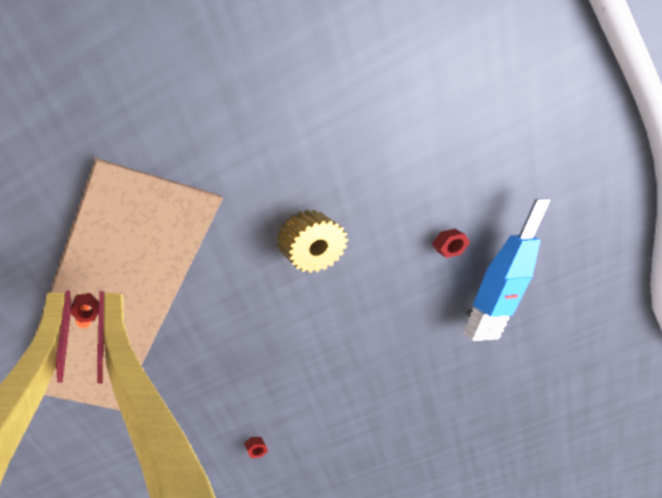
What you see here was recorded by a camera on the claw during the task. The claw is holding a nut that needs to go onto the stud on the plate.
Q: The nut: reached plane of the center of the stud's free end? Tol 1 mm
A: Yes
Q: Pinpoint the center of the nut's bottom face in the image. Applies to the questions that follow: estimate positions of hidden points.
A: [85, 303]
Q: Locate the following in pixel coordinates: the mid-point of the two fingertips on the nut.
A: [85, 299]
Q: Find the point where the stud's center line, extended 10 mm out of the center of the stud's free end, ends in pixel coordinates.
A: [85, 338]
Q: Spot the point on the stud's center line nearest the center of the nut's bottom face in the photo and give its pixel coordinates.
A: [83, 323]
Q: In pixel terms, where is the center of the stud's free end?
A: [83, 322]
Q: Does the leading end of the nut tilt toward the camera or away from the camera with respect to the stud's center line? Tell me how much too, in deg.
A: Toward, 3°
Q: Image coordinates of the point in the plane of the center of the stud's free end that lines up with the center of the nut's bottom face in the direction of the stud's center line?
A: [85, 302]
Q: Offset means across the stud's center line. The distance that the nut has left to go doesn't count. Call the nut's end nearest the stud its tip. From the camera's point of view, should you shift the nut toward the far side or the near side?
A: The far side
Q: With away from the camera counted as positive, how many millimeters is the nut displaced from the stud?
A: -9.0 mm
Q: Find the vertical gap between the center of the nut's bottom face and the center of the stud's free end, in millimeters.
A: 0.8 mm
